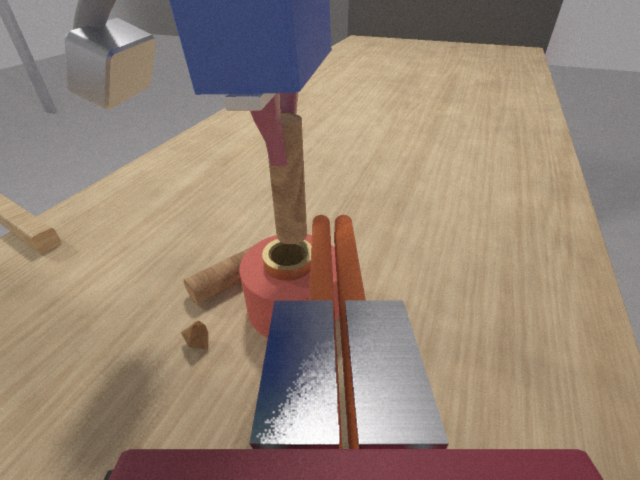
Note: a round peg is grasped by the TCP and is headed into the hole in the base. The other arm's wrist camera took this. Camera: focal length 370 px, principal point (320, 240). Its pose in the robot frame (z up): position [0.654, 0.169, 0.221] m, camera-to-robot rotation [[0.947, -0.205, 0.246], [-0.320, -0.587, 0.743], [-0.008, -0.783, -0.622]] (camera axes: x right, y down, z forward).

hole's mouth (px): (288, 252)
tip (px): (291, 235)
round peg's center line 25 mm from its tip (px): (289, 203)
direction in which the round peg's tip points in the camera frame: [0.02, 0.81, 0.58]
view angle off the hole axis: 50°
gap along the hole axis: 7.6 mm
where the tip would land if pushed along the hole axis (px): (292, 243)

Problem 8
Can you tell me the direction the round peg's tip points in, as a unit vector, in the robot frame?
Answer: [-0.01, -0.05, -1.00]

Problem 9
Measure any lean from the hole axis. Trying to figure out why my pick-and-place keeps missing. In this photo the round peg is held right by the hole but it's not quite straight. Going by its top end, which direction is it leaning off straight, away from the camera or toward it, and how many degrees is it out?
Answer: Away from the camera, 3°

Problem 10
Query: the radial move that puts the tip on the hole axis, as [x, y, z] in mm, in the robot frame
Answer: [-5.4, -8.4, 0.0]

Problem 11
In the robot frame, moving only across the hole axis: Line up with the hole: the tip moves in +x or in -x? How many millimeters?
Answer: 5.4 mm -x

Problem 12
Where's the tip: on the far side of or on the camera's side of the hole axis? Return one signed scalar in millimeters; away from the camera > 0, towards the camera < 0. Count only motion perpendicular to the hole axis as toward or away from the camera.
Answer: +9.3

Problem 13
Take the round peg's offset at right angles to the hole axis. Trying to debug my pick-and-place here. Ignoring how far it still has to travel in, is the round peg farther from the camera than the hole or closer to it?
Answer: Farther
